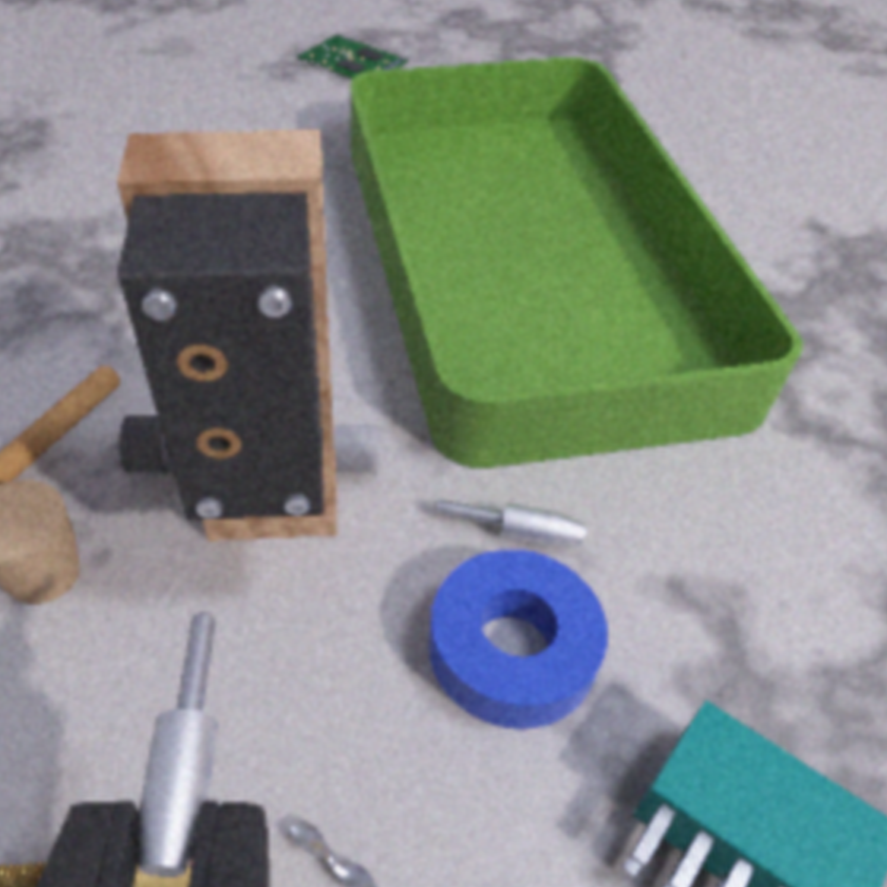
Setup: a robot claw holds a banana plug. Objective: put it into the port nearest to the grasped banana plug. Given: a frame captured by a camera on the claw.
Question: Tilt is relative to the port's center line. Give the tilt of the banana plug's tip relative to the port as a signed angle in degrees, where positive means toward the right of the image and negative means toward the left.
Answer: +4°
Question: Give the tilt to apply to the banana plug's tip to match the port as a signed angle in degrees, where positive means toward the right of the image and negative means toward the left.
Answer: -4°
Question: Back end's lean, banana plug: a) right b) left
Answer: b
